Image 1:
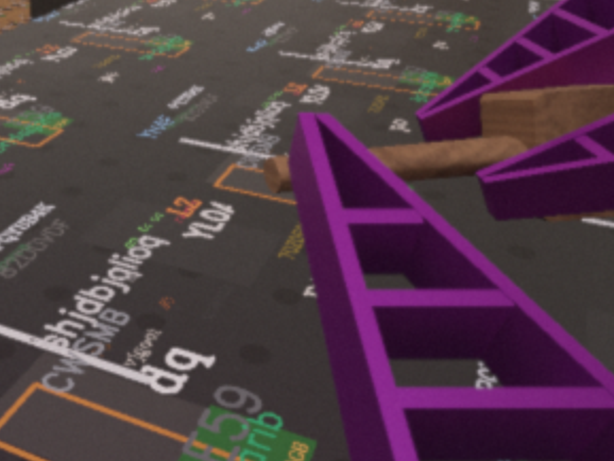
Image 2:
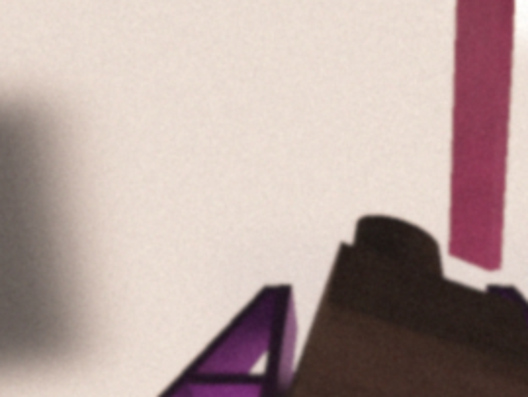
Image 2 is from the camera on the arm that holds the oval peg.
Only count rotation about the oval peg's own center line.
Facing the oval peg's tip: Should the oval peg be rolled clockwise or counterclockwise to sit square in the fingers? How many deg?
20.1 degrees clockwise
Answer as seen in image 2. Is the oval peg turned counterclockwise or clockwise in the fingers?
clockwise
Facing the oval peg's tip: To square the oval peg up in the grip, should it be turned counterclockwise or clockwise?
clockwise
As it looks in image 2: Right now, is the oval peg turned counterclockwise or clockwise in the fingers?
clockwise
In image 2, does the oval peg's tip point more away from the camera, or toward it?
away
